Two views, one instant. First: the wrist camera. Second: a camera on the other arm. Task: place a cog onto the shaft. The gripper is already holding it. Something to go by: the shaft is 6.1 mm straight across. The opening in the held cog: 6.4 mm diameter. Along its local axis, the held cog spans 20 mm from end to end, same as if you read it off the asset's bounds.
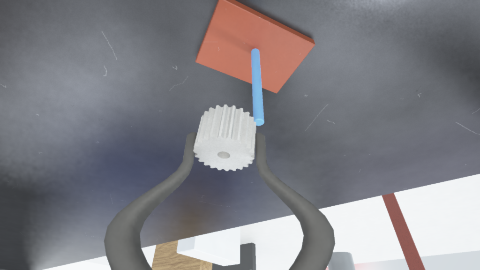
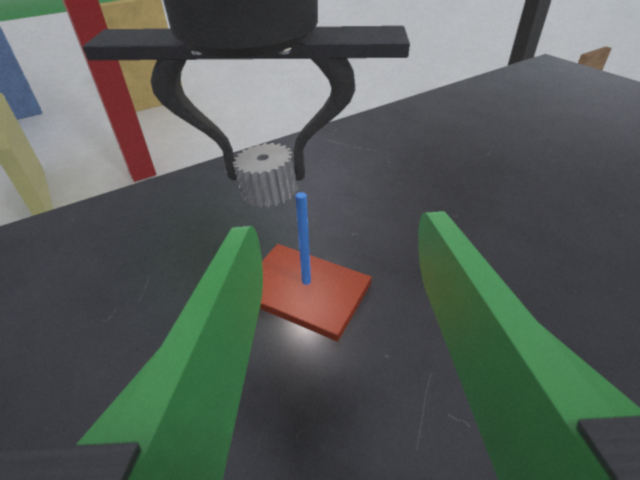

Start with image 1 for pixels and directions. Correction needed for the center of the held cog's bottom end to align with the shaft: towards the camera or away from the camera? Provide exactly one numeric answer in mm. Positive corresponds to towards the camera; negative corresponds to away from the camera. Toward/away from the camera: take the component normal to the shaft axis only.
-1.1
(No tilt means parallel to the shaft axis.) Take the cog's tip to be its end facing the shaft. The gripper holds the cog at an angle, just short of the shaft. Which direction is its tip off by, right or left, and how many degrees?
Right, 5 degrees
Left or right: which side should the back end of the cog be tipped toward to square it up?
Right
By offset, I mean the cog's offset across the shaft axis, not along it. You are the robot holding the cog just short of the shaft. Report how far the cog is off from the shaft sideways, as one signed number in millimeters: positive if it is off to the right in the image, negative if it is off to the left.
-16.9 mm
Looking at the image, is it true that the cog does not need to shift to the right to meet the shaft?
No
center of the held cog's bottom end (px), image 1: (228, 124)
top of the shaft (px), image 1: (258, 122)
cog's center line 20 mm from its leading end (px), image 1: (223, 154)
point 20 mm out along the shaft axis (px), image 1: (260, 152)
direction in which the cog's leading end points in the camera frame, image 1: [0.09, -0.77, 0.63]
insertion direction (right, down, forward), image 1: [0.01, -0.78, 0.62]
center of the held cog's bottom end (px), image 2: (269, 190)
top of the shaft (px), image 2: (300, 195)
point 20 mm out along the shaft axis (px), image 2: (298, 163)
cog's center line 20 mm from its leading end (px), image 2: (262, 158)
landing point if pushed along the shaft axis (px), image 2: (270, 193)
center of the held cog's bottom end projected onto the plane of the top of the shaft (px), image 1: (228, 121)
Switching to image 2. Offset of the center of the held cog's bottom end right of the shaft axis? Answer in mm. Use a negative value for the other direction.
-16.6
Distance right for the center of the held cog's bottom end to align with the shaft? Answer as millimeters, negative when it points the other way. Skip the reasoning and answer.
16.6
